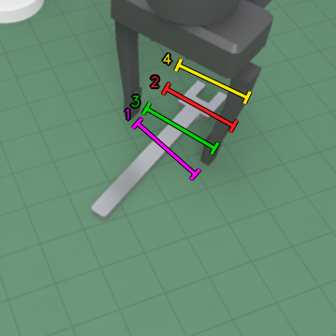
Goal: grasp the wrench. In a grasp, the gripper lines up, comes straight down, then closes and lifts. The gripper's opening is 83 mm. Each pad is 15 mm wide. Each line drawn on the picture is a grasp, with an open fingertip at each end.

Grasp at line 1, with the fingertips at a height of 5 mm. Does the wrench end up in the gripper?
Yes
